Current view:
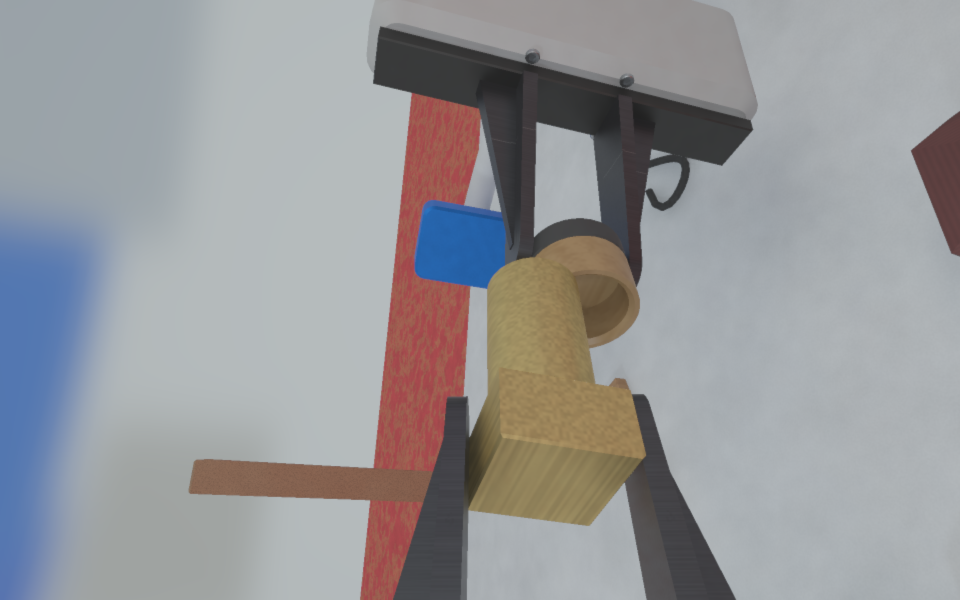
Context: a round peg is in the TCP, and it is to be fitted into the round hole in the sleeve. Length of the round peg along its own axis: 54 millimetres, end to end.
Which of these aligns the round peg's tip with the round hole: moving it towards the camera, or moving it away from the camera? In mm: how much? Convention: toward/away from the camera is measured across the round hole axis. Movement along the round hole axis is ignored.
11.2 mm away

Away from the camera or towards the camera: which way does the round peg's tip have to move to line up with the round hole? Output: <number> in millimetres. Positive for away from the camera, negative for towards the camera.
11.2

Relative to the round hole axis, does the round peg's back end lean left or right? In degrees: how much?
1 degree left

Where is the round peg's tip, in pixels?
(532, 293)

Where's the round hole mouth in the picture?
(584, 312)

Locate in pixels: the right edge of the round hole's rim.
(629, 304)

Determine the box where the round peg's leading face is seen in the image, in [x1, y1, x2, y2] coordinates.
[487, 257, 577, 325]

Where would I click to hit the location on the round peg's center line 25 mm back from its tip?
(539, 368)

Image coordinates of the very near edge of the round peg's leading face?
(524, 258)

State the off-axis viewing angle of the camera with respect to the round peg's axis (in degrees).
42

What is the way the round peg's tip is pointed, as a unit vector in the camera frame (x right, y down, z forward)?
[0.00, -0.67, 0.74]

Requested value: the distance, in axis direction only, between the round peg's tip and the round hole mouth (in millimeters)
1.4

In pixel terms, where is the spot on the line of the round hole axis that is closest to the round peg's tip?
(585, 315)

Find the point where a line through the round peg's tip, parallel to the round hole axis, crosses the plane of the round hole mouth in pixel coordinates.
(531, 289)

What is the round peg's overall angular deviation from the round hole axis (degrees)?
1
